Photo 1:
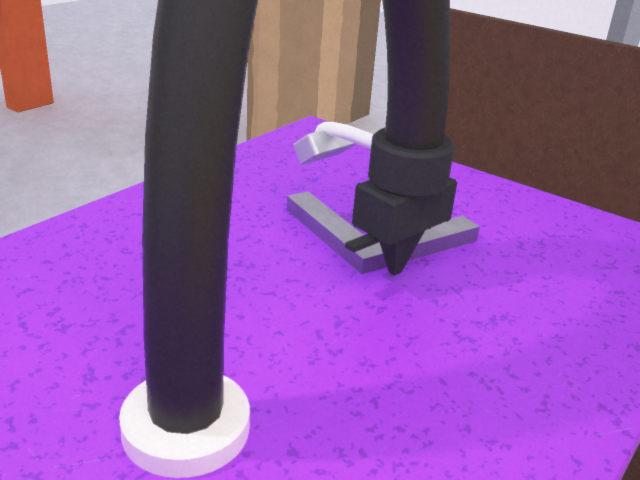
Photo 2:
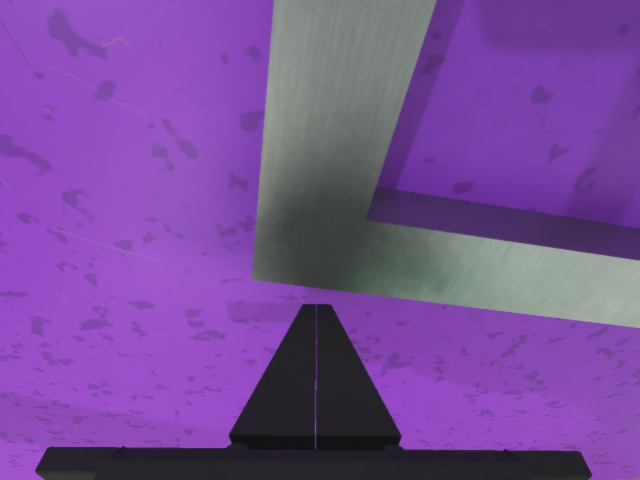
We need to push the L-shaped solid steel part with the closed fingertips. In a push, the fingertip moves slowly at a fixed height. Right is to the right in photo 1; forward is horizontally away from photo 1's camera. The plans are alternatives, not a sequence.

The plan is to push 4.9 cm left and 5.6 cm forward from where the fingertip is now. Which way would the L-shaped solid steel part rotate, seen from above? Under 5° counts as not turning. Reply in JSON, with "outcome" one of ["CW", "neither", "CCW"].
{"outcome": "CW"}

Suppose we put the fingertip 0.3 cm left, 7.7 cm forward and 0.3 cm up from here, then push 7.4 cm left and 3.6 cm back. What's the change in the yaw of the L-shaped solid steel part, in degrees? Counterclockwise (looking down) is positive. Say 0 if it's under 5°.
0

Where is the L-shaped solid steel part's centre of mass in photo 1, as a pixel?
(374, 234)

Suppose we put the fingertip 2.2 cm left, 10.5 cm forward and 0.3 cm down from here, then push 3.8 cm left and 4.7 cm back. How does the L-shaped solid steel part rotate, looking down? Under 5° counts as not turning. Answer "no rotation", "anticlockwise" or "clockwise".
anticlockwise

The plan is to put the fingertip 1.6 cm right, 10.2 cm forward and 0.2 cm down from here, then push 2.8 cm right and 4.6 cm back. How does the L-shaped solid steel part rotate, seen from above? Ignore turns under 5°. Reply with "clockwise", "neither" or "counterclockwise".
clockwise

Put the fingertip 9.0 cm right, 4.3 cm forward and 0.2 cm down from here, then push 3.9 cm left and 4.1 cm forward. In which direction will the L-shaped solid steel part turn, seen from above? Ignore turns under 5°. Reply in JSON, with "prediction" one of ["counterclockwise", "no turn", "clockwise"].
{"prediction": "counterclockwise"}

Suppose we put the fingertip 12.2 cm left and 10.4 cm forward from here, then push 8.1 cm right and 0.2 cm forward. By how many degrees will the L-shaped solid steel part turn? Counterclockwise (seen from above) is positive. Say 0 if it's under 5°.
-21

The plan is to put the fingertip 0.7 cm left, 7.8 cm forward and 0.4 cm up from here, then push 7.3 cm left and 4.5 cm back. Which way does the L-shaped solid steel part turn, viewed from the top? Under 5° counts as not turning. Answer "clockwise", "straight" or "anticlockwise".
straight
